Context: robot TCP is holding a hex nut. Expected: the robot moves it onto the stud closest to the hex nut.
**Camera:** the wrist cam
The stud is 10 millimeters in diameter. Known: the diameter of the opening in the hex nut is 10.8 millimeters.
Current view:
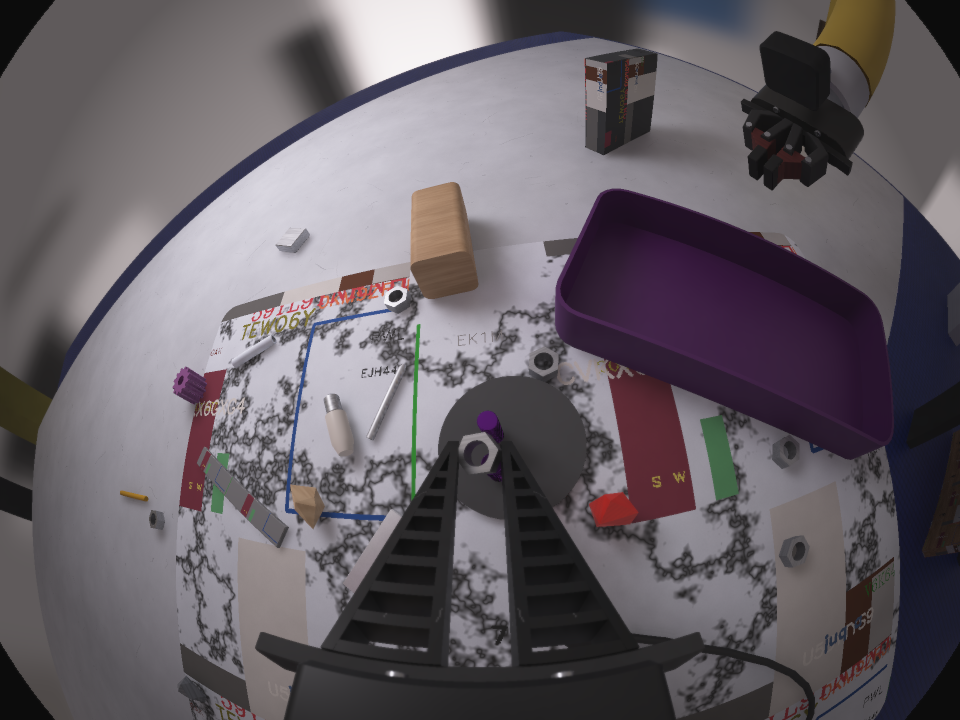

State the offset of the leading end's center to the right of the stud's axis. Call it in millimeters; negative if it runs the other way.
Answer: -3
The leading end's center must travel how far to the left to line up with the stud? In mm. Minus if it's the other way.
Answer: -3
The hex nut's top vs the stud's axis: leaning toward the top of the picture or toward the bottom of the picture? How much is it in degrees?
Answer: down, 4 deg
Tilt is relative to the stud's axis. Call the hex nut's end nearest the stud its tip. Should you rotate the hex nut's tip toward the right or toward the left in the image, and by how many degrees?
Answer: Toward the left, 10°
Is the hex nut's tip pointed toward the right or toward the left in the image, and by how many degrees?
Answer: Toward the right, 10°
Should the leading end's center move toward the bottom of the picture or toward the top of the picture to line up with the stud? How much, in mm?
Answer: down, 2 mm
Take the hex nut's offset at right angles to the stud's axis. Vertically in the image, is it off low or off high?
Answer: High
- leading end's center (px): [483, 455]
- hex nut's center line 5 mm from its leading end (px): [479, 454]
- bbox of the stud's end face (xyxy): [481, 452, 503, 474]
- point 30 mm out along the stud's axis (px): [480, 448]
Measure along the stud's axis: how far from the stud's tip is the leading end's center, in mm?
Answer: Hard to tell from nearly end-on: probably 0 to 11 mm. A side view would settle it.
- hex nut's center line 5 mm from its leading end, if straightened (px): [481, 453]
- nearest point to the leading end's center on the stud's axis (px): [490, 461]
